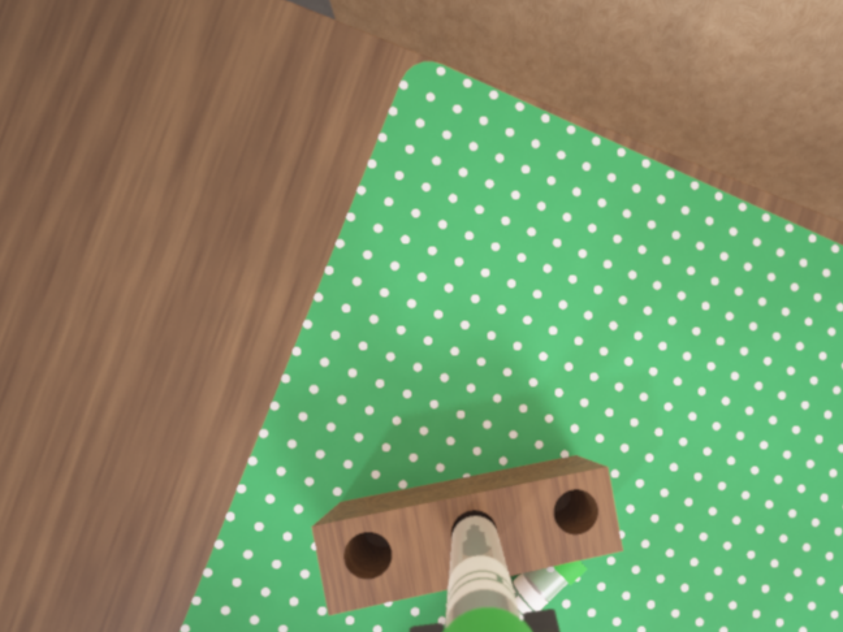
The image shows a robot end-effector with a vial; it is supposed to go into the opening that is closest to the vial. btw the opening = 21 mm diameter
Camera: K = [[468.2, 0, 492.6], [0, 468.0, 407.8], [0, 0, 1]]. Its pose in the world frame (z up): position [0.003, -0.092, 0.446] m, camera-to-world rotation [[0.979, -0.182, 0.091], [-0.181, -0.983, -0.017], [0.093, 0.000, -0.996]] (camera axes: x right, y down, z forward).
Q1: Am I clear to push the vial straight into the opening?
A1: Yes. It's lined up and straight, so guide it straight in.
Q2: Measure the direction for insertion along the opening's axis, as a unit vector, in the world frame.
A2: [0.00, 0.00, -1.00]
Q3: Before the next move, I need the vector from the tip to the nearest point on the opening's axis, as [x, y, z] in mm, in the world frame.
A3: [0.1, 0.3, 0.0]
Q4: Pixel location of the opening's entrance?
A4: (474, 533)
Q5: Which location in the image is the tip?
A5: (475, 538)
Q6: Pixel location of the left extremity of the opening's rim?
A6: (451, 538)
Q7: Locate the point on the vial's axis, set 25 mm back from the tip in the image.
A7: (476, 557)
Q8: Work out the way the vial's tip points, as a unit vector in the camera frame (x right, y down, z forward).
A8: [-0.07, -0.01, 1.00]
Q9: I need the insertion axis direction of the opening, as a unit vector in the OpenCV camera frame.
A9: [-0.09, 0.00, 1.00]
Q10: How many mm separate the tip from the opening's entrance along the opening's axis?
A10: 7.5 mm
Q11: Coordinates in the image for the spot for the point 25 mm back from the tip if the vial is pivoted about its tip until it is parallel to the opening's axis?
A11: (478, 557)
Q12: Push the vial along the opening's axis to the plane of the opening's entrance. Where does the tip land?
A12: (474, 534)
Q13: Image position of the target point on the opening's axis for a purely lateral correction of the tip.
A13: (475, 537)
